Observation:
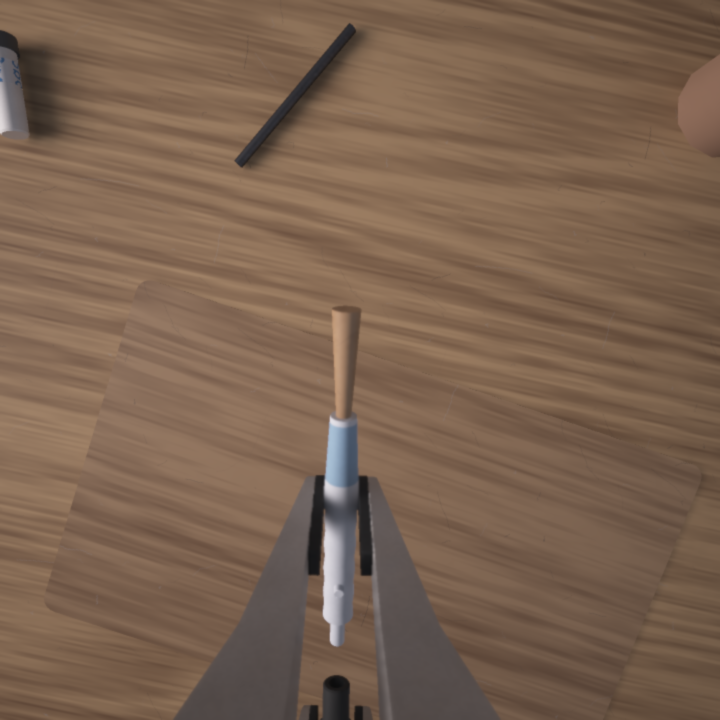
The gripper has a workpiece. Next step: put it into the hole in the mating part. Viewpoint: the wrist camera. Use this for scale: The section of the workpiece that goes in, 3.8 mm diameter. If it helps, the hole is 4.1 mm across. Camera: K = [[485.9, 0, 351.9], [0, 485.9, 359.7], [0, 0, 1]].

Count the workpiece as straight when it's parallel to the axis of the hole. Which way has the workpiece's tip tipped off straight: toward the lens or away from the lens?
Away from the lens, by 19°.
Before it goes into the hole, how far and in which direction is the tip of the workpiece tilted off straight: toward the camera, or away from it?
19° away from the camera
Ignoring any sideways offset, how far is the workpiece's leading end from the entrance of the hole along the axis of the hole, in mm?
11.3 mm
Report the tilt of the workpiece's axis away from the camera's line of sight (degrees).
40 degrees
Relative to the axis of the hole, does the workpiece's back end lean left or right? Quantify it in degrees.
0 degrees
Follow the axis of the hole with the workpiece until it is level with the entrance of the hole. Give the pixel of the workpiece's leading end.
[336, 682]
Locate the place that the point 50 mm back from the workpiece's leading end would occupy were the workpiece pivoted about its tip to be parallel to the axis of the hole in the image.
[341, 450]
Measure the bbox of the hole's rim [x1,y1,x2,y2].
[328, 677, 344, 688]
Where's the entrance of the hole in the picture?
[336, 682]
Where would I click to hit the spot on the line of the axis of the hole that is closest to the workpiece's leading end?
[337, 640]
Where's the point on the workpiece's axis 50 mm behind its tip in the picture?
[341, 476]
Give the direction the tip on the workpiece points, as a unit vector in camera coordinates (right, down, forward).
[-0.03, 0.94, 0.34]
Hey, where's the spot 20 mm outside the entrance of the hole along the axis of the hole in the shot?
[337, 606]
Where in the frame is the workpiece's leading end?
[337, 640]
